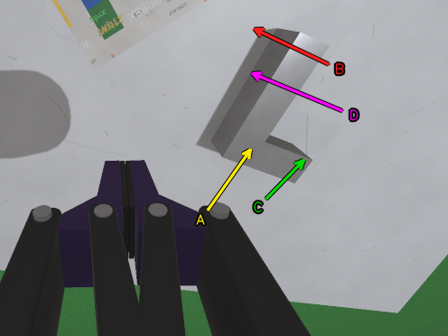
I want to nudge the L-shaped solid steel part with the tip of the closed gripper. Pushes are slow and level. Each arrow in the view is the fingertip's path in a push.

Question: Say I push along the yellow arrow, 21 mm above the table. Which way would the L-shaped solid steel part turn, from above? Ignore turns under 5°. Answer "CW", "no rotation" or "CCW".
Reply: no rotation
